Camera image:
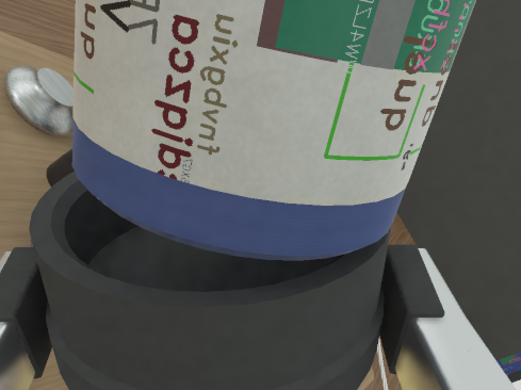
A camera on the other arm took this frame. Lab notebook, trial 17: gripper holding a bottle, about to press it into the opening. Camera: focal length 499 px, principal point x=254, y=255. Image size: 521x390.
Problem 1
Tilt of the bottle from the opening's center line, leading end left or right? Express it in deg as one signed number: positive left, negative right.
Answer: +11

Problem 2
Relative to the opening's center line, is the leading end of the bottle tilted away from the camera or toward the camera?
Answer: Toward

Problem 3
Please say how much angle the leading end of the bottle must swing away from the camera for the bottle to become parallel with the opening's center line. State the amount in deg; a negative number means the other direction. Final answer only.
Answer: +3

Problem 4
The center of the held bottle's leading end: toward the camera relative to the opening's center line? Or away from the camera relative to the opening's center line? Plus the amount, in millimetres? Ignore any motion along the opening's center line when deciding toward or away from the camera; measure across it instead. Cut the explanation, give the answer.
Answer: Toward, 7 mm

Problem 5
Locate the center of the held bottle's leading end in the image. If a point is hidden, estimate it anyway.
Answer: x=236, y=184

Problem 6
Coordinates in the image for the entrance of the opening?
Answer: x=214, y=198

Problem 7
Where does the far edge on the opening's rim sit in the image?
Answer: x=215, y=146

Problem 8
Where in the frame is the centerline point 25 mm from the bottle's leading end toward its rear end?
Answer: x=265, y=40

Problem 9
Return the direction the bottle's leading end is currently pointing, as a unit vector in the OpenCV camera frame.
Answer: [-0.20, 0.85, 0.48]

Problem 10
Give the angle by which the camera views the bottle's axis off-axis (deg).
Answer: 69°

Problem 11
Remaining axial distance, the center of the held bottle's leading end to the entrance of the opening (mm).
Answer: 6 mm

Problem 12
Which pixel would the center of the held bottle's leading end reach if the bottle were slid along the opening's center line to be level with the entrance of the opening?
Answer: x=237, y=214

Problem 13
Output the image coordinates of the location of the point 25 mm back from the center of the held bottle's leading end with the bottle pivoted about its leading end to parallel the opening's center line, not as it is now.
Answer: x=234, y=38

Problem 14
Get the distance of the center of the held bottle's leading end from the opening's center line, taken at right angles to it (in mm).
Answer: 8 mm
